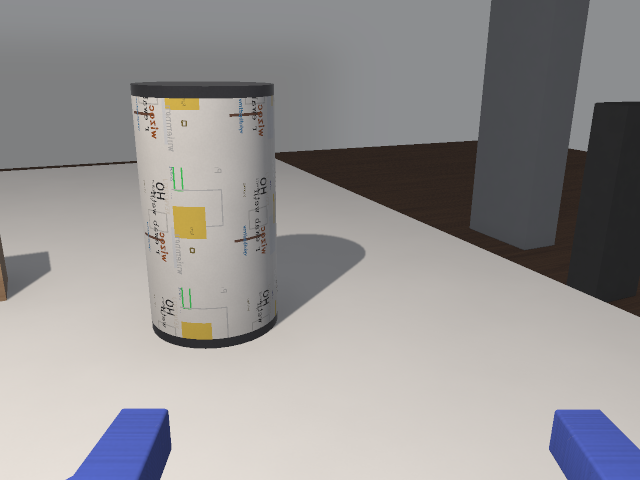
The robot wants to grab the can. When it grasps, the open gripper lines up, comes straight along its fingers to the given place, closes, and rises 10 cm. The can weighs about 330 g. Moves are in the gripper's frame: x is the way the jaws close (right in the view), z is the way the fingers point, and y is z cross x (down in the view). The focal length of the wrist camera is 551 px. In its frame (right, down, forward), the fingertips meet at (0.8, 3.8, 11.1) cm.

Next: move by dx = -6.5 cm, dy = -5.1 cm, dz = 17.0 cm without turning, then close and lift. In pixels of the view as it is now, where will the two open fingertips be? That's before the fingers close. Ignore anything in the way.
(112, 105) and (278, 106)

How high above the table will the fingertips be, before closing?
11.2 cm

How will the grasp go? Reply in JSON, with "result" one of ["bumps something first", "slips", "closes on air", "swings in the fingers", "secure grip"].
{"result": "secure grip"}

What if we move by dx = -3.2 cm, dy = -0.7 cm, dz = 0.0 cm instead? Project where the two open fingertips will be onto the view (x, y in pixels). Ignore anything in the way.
(4, 401) and (396, 401)

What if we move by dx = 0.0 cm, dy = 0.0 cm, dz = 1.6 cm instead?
(187, 385) and (523, 386)

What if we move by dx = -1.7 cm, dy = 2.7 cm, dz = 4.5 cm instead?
(156, 410) and (418, 411)
